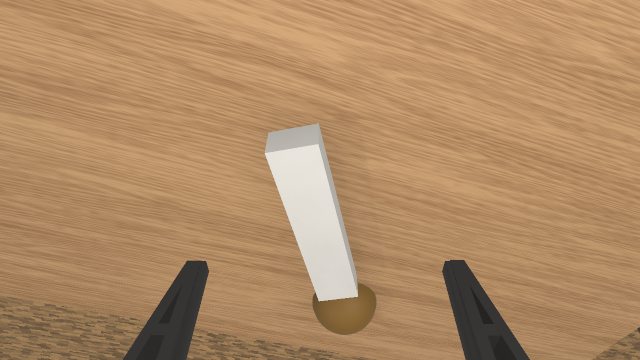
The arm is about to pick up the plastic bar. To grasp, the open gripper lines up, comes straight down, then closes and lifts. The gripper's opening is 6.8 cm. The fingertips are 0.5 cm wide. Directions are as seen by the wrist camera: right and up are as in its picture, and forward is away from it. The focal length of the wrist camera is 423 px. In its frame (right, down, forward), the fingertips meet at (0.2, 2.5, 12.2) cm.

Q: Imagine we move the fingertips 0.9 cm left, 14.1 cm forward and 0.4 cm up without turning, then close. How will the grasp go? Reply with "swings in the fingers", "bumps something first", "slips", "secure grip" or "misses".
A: secure grip
